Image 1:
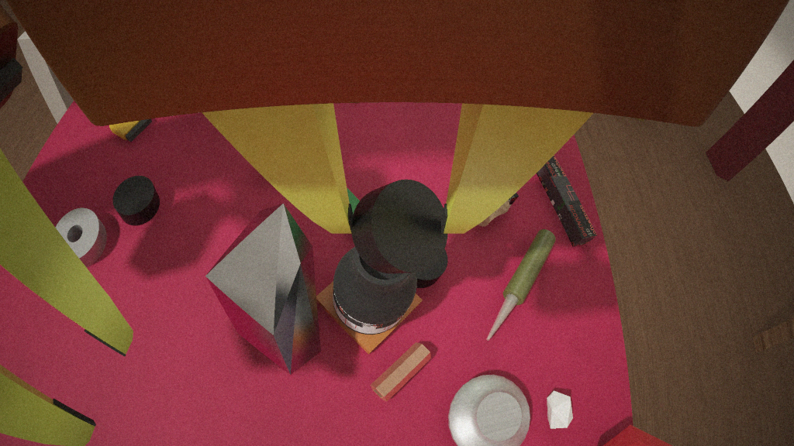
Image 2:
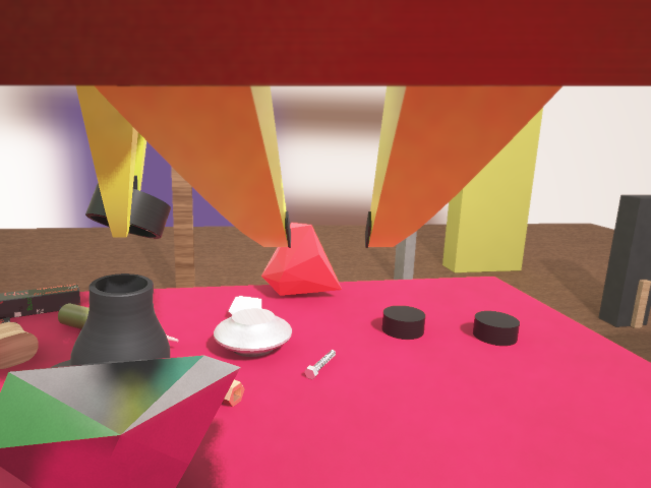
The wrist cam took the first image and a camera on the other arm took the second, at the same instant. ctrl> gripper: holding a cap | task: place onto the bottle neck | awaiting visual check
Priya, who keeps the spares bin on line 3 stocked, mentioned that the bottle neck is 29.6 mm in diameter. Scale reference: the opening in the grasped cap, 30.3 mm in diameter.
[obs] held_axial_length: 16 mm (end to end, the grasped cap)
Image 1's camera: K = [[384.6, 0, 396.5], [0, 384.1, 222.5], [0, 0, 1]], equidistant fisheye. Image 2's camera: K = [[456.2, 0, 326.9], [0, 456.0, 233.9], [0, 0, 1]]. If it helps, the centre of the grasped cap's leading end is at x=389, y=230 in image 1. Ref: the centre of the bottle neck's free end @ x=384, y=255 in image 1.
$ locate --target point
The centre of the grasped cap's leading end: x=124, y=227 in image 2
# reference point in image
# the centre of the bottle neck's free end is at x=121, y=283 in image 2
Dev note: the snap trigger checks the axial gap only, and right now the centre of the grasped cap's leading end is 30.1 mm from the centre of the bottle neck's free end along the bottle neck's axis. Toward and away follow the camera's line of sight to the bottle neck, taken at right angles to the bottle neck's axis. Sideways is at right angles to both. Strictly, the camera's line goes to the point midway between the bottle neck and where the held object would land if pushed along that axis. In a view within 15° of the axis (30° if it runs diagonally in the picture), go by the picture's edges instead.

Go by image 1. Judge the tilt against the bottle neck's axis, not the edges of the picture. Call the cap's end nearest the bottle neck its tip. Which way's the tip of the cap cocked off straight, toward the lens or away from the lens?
Away

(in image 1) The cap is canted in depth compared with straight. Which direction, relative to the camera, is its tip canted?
Away from the camera

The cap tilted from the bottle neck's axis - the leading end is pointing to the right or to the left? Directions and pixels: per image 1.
left

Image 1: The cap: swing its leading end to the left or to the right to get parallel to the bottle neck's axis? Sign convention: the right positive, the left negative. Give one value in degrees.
28

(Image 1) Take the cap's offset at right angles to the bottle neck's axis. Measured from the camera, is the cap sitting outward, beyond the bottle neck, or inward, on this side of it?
Inward
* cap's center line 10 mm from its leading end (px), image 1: x=403, y=227
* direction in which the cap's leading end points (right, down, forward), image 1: [-0.55, 0.13, 0.82]
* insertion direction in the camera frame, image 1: [-0.16, 0.45, 0.88]
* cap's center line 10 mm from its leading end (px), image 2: x=131, y=207
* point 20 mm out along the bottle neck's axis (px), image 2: x=121, y=245
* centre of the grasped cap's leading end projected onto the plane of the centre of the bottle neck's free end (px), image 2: x=124, y=285
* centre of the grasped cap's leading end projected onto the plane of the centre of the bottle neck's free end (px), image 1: x=380, y=258

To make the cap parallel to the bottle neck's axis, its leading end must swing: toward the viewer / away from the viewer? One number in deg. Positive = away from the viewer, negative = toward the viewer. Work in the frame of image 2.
24

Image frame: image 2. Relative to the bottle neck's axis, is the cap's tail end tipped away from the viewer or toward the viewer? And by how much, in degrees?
24 degrees away
